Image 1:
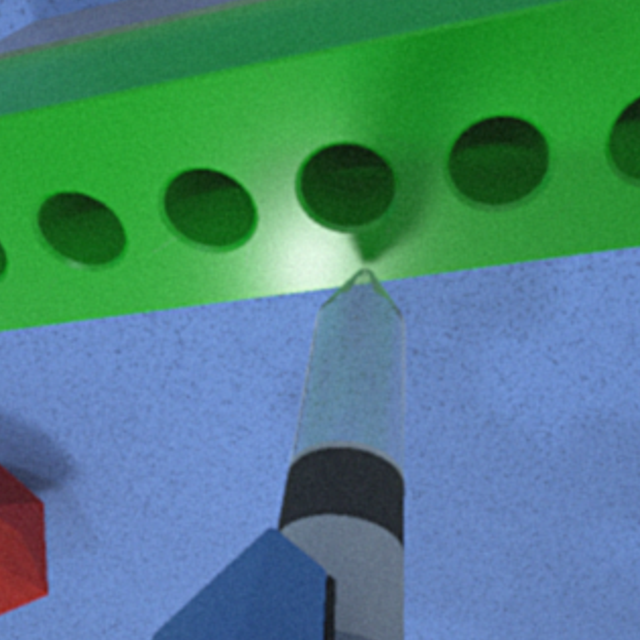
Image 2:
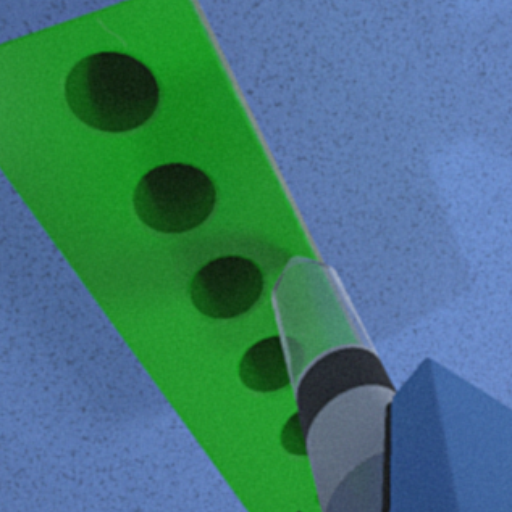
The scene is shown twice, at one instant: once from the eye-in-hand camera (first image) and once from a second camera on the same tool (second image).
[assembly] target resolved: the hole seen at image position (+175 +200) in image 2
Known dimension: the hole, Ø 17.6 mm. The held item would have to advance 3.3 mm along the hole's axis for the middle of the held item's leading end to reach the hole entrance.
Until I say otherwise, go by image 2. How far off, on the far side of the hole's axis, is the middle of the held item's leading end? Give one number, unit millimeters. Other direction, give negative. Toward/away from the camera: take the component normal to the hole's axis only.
21.6
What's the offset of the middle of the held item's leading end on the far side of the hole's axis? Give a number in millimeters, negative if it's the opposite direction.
21.6
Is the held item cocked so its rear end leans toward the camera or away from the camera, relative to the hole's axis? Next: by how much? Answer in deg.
0°
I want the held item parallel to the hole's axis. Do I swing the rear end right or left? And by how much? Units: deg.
0°
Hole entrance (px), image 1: (499, 164)
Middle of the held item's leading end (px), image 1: (364, 276)
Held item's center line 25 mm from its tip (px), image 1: (355, 371)
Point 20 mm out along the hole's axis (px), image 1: (515, 227)
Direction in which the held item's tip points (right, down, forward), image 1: [0.07, -0.55, 0.83]
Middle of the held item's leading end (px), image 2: (296, 263)
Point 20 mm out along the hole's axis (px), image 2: (170, 237)
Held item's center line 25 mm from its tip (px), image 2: (317, 319)
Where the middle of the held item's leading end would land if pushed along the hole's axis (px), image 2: (293, 257)
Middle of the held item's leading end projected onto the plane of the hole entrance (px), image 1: (365, 266)
